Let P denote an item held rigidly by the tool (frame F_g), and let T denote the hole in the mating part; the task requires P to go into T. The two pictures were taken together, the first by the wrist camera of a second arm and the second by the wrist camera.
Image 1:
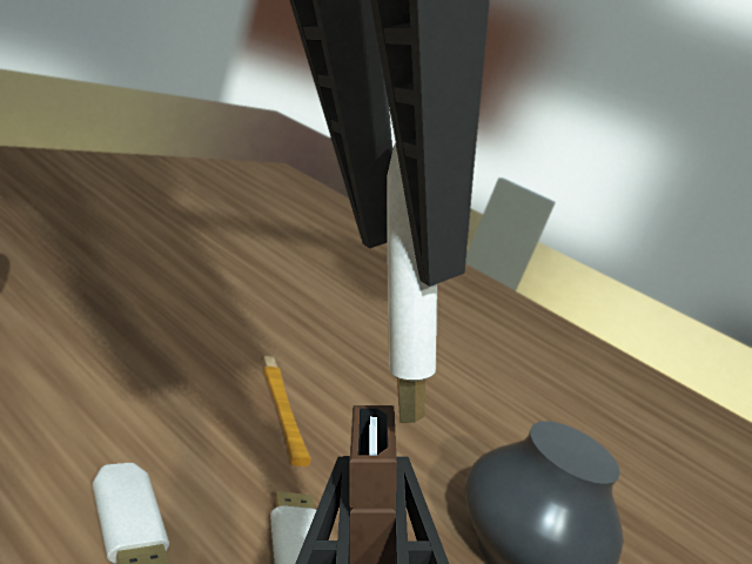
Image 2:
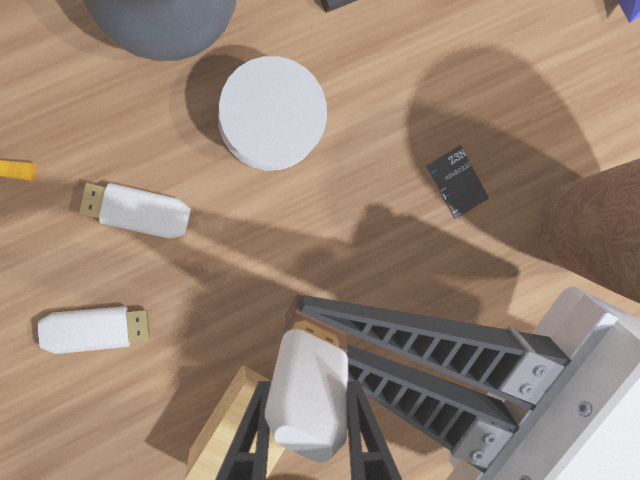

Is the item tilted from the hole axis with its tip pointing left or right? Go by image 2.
Right
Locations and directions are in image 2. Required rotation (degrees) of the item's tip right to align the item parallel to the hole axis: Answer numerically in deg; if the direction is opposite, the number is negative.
-4
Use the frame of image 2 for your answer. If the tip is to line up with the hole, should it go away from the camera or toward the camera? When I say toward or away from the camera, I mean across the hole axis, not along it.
Away
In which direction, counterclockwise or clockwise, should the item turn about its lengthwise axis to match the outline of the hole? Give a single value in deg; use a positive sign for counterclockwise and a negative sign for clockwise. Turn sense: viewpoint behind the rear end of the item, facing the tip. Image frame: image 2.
0
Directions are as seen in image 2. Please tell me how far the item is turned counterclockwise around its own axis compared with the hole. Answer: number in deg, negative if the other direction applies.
0
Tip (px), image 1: (410, 404)
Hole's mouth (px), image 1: (373, 430)
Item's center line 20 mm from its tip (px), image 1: (410, 301)
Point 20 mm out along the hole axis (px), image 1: (374, 330)
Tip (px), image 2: (316, 333)
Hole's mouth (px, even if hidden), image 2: (315, 350)
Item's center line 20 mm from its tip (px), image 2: (312, 372)
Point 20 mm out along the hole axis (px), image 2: (315, 390)
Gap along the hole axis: 3.6 mm
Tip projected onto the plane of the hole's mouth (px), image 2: (316, 327)
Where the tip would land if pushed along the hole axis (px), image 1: (410, 420)
